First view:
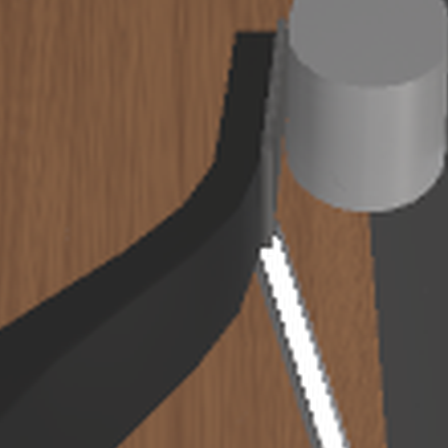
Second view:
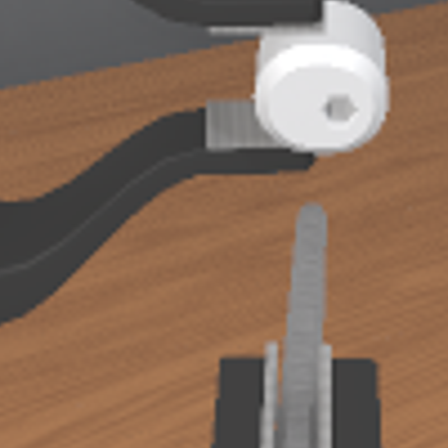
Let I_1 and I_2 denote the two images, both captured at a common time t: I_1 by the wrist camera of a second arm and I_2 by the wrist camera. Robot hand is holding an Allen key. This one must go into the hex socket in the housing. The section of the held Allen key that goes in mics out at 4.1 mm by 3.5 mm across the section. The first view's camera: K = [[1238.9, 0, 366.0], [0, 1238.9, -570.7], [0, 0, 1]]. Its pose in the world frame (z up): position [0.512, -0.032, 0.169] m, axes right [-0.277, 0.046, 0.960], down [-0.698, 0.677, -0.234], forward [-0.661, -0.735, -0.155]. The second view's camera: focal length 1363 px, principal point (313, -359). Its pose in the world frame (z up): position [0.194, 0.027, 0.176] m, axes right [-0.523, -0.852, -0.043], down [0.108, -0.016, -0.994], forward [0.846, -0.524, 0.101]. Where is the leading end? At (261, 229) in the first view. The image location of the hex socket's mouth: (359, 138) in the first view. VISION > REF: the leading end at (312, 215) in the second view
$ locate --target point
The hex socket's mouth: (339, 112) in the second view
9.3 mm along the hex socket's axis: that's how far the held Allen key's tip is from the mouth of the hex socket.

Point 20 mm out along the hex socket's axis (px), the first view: (354, 289)
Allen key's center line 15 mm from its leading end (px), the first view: (297, 342)
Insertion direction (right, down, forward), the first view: [0.03, -0.98, -0.19]
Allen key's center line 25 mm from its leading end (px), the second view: (307, 282)
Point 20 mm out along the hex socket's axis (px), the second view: (340, 194)
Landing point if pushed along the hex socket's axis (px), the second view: (312, 177)
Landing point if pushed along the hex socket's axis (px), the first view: (262, 157)
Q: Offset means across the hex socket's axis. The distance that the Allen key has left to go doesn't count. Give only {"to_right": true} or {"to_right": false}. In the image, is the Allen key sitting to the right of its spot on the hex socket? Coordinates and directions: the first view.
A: {"to_right": false}
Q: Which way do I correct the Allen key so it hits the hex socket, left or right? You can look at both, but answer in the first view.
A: right
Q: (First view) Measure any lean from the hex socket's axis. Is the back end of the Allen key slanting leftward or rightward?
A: It slants rightward.
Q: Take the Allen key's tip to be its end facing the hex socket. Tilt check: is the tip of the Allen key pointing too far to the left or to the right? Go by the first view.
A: left
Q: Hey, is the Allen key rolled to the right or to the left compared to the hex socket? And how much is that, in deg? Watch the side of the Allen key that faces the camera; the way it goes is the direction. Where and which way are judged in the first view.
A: Hard to tell from this view: somewhere between 17 deg left and 18 deg right. A closer look or another angle would help.
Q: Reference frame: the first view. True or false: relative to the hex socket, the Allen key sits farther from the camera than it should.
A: False
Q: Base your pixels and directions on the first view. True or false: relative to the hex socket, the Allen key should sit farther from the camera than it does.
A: True
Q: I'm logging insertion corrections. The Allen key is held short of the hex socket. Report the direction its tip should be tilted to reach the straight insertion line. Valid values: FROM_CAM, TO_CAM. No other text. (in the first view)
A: TO_CAM
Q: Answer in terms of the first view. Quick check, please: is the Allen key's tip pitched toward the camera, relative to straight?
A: No
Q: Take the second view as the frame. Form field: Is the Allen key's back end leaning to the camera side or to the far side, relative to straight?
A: The back end leans 17° to the camera side.
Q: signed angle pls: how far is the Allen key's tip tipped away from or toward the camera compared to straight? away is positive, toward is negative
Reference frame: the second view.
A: +17°
